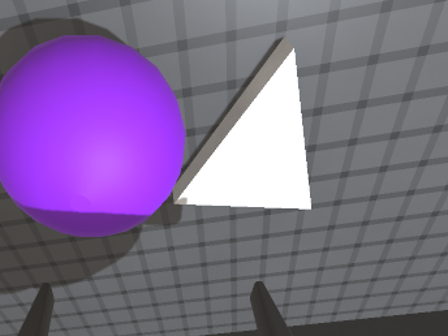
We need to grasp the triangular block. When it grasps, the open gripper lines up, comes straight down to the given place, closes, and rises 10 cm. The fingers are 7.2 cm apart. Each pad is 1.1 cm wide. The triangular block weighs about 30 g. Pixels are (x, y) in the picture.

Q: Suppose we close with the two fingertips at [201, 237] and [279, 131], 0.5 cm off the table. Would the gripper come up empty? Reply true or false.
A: true
